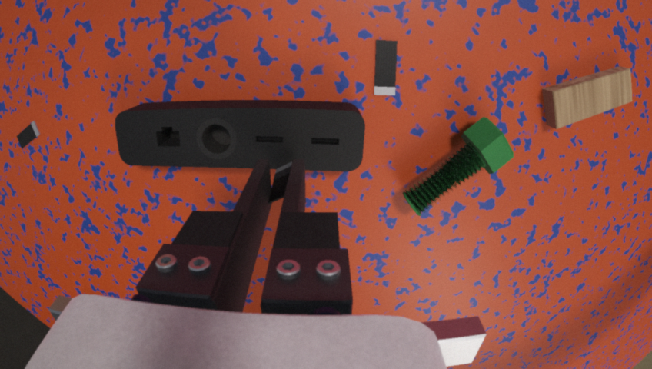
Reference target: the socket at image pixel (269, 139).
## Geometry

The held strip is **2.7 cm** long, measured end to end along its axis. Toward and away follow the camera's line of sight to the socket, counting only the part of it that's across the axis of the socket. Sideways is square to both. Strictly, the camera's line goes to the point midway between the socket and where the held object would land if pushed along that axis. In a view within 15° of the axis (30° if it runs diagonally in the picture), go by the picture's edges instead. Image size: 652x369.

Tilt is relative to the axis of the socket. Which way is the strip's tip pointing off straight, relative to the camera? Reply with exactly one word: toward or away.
toward
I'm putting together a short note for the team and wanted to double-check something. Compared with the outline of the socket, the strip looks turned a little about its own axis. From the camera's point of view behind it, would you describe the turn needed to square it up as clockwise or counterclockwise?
Clockwise
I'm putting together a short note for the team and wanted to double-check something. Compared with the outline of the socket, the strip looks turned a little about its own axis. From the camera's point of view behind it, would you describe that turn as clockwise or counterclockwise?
Counterclockwise
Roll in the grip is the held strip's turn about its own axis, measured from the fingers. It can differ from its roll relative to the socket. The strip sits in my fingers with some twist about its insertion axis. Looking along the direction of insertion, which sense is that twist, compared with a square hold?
Counterclockwise
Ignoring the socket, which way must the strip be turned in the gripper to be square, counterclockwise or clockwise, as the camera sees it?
It must be turned clockwise in the gripper.
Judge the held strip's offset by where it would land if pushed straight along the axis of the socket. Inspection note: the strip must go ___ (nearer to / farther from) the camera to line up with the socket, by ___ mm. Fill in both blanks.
Nearer to, 7.5 mm
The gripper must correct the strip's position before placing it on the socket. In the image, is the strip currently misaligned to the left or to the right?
To the right
